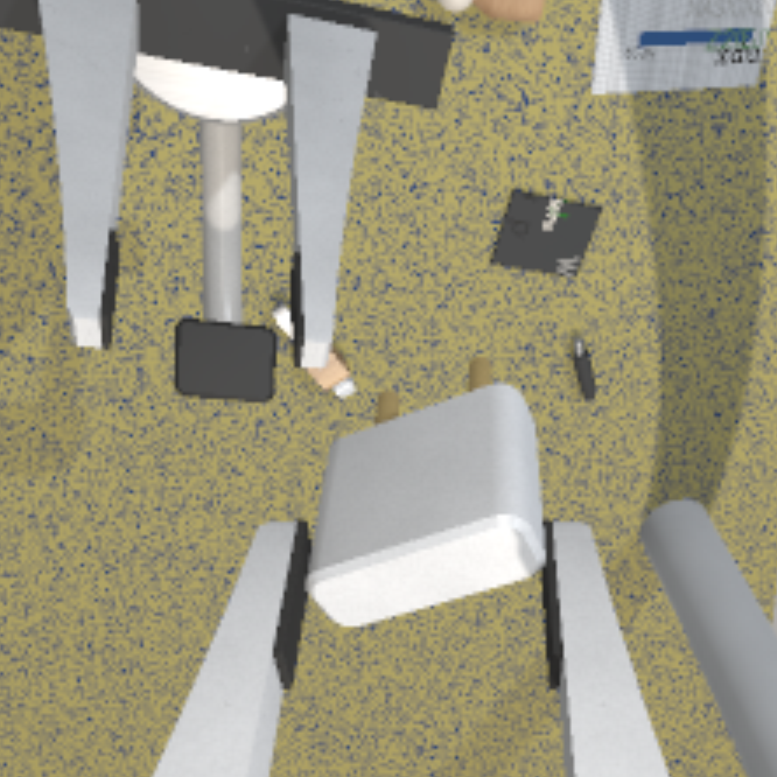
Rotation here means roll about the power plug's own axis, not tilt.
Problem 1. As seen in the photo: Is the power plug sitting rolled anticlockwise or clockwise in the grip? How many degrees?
23.1° anticlockwise
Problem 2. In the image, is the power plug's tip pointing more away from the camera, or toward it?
Away
